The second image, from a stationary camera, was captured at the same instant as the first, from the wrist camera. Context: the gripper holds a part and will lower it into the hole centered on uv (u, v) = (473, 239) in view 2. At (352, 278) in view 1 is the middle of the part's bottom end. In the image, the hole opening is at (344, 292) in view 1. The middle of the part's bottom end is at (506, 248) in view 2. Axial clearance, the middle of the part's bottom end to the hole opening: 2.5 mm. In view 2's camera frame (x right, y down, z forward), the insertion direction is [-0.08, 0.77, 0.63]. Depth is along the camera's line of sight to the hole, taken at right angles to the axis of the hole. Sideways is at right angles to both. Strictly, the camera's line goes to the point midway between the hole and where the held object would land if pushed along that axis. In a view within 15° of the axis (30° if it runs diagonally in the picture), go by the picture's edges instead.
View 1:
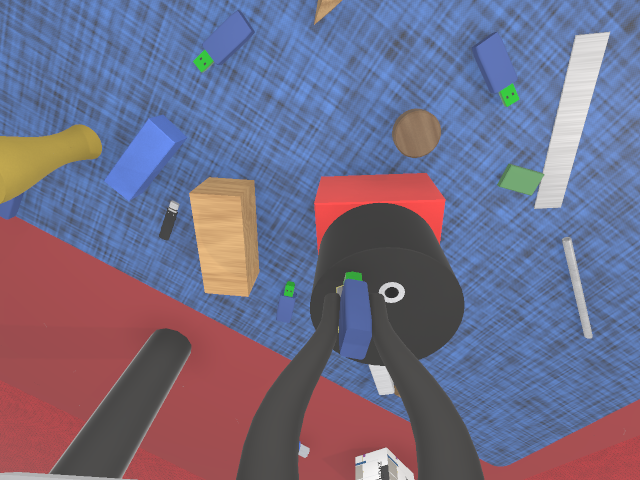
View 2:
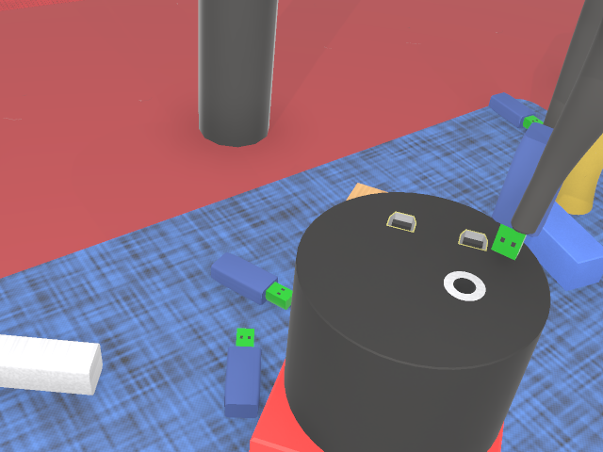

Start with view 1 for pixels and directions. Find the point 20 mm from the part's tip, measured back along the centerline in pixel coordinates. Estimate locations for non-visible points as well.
(353, 304)
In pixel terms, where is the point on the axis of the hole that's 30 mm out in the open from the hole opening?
(343, 336)
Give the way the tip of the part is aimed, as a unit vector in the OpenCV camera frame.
[0.06, -0.44, 0.90]
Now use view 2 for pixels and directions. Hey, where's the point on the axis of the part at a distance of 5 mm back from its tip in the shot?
(511, 237)
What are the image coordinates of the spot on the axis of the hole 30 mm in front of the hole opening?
(496, 164)
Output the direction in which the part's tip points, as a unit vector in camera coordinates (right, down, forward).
[-0.11, 0.74, 0.66]
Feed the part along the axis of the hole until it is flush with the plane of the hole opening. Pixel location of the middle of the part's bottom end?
(504, 254)
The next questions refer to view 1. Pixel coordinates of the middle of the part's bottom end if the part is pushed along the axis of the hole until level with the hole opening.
(352, 275)
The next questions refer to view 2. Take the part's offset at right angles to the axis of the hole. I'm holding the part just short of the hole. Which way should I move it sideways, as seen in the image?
Left.
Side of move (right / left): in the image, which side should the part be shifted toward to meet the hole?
Left
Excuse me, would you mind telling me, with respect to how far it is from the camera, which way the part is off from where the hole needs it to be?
Too near the camera
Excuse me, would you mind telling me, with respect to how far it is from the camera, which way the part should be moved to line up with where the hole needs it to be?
Farther from the camera
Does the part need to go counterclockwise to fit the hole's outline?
Yes
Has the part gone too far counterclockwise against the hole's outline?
No
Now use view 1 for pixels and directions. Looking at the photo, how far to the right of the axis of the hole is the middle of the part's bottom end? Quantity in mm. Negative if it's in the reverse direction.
3.4
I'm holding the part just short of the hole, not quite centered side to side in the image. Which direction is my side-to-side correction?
Leftward.
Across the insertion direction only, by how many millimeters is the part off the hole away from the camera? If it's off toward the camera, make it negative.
-10.4 mm
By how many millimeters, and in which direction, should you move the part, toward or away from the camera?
10.4 mm away from the camera
